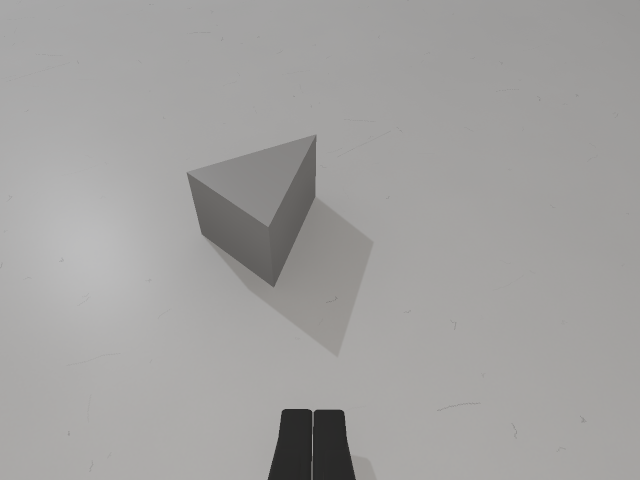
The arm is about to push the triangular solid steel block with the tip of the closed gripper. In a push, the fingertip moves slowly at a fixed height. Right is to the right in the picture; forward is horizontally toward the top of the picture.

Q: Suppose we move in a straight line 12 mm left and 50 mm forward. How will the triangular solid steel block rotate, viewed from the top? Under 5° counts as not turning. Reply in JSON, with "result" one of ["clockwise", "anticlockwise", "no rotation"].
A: {"result": "no rotation"}

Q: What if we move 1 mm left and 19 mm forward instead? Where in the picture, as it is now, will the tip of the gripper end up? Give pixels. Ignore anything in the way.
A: [311, 354]

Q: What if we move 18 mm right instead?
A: [391, 426]
